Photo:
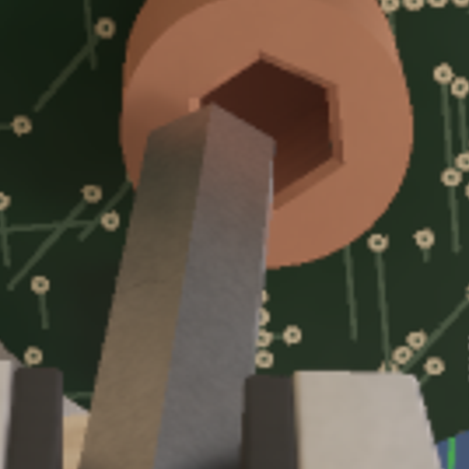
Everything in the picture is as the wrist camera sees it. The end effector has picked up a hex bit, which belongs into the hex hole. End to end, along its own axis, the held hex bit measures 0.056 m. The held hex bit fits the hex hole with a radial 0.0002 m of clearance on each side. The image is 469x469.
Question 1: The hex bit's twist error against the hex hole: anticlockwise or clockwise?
The twist error is clockwise.
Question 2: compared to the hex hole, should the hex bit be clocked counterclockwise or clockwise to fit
counterclockwise
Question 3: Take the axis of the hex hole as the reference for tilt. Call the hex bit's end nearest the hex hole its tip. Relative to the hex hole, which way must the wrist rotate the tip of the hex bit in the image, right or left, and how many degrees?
Left, 5 degrees
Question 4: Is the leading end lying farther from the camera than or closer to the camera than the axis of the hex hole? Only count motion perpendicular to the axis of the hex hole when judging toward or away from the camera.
farther
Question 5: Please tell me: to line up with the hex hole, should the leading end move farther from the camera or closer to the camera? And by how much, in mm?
0.8 mm closer
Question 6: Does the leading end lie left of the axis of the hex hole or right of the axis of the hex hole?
left
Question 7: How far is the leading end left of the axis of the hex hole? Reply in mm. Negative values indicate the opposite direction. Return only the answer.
3.6
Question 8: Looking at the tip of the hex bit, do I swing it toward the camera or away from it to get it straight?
Away
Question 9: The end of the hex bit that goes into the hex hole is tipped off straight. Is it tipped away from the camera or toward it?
toward
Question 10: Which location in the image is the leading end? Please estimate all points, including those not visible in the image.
(211, 164)
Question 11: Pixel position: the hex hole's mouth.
(266, 131)
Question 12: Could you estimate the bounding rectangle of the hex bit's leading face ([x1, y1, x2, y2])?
[157, 111, 265, 216]
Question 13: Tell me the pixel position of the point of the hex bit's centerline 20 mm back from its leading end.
(185, 328)
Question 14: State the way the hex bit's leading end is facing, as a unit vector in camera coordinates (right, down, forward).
[0.12, -0.34, 0.93]
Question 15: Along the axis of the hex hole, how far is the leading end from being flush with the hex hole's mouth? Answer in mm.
3.3 mm
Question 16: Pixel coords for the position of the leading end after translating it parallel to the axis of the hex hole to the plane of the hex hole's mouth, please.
(210, 145)
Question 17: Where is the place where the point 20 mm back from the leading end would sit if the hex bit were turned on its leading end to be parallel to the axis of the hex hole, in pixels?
(214, 293)
